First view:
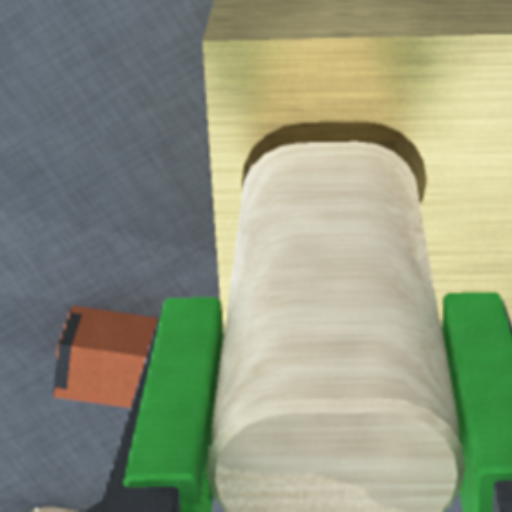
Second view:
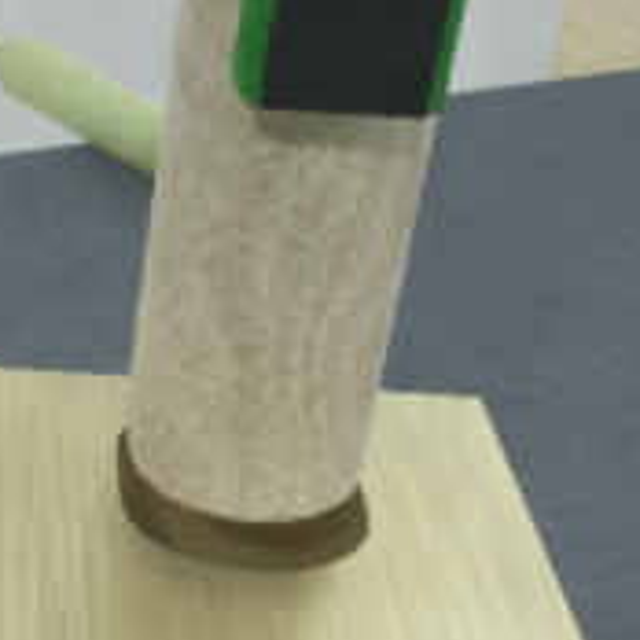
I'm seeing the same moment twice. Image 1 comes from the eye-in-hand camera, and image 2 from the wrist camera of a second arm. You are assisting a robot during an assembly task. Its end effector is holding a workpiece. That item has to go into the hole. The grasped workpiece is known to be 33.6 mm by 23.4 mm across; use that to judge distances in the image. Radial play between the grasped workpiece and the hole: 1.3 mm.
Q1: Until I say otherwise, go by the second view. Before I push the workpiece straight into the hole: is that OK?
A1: Yes. It's lined up and straight, so slide it straight in.
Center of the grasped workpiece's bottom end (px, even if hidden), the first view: (329, 194)
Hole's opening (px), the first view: (334, 182)
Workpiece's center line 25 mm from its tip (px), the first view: (331, 266)
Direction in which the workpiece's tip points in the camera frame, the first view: [0.00, -0.39, 0.92]
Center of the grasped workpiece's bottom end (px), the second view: (237, 447)
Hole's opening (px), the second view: (239, 482)
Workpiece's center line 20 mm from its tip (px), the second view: (268, 267)
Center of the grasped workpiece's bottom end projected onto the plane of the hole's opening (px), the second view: (232, 478)
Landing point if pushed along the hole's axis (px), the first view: (329, 185)

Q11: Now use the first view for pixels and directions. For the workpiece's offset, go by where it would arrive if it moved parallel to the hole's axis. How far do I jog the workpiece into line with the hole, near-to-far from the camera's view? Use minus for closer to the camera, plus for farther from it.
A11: -0.7 mm

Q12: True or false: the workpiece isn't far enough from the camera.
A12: False
